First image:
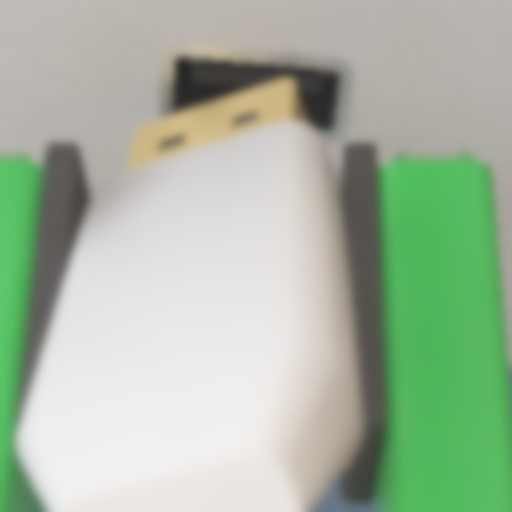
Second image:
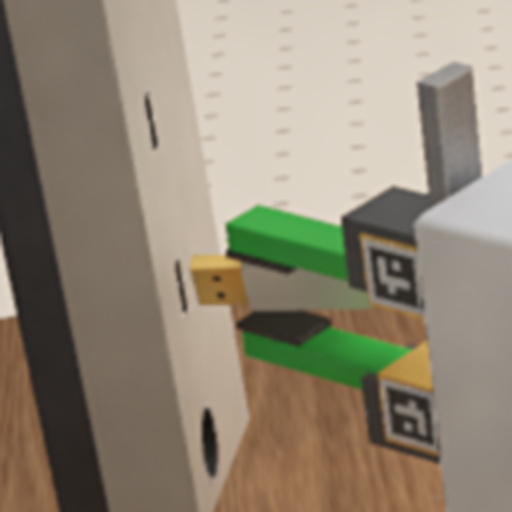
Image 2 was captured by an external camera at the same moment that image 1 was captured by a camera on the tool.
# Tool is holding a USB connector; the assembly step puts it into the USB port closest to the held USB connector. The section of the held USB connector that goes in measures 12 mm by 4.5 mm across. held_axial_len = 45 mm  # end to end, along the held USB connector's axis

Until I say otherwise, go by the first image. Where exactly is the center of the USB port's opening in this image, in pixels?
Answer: [255, 93]

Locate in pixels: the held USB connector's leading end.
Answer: [223, 129]

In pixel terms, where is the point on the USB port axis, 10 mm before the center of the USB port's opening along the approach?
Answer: [246, 144]

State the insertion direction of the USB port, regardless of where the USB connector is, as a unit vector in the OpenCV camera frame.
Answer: [0.04, -0.49, 0.87]

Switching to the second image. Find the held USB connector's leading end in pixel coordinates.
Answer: [195, 280]

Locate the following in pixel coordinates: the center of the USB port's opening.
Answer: [181, 287]

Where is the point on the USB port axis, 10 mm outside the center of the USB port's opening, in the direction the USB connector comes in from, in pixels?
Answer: [224, 284]

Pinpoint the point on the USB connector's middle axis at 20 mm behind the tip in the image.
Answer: [282, 278]

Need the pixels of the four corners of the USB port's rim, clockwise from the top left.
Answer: [178, 258], [187, 308], [183, 316], [174, 265]

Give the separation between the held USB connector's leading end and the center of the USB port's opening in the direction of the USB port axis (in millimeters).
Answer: 3.9

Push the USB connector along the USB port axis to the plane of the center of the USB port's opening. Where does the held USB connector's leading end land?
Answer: [178, 281]

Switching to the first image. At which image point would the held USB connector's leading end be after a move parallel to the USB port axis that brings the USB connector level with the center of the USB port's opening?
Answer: [227, 110]

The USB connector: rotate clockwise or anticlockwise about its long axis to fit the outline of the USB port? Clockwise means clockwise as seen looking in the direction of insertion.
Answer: Clockwise

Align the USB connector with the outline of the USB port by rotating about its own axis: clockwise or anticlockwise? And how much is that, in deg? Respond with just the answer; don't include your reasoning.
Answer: 24 degrees clockwise

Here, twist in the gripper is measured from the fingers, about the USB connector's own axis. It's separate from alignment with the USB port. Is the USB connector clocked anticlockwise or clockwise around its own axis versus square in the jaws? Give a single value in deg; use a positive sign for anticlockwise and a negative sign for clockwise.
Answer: +19

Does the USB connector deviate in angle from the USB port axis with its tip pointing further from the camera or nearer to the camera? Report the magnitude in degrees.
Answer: 0 degrees

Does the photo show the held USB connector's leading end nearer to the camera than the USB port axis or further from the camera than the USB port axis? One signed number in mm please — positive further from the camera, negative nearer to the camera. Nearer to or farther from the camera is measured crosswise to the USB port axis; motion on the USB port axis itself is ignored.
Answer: +1.7

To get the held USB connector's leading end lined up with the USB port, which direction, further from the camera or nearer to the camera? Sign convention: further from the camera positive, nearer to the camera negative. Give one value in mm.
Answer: -1.7

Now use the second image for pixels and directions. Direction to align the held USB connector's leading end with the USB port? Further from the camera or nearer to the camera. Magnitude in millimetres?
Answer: 2.1 mm further

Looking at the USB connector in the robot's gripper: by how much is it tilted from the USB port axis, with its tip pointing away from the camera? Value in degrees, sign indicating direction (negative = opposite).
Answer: -1
